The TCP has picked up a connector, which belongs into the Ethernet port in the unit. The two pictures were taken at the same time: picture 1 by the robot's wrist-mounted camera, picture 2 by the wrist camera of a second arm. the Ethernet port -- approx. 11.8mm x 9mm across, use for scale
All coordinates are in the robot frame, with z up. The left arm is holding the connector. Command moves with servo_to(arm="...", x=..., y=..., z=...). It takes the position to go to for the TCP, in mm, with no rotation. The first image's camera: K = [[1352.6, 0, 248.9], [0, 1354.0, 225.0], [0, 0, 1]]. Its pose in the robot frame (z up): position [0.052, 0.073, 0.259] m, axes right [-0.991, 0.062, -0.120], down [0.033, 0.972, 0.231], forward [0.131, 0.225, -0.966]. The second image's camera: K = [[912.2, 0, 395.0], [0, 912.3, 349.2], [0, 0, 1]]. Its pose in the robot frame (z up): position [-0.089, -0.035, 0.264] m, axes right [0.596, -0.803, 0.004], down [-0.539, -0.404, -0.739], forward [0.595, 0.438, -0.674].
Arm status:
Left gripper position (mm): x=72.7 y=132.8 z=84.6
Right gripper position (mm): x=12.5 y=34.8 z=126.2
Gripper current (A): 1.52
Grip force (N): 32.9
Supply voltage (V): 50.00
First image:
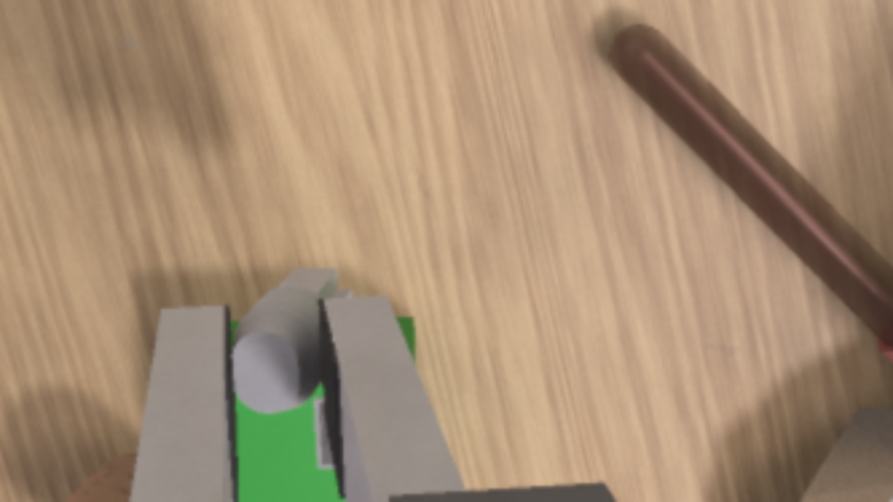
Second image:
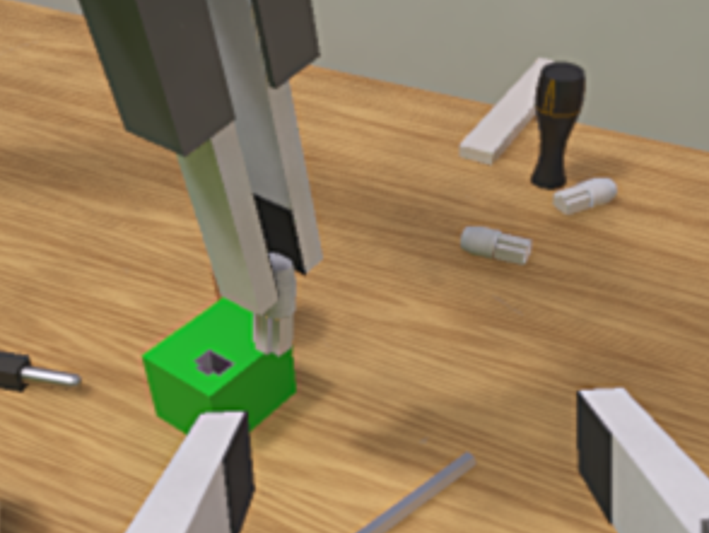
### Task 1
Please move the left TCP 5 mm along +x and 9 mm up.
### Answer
servo_to(arm="left", x=77.7, y=132.8, z=93.6)
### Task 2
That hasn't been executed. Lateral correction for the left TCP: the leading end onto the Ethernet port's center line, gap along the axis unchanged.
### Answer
servo_to(arm="left", x=72.3, y=164.4, z=84.6)
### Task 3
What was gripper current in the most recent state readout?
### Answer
1.52 A
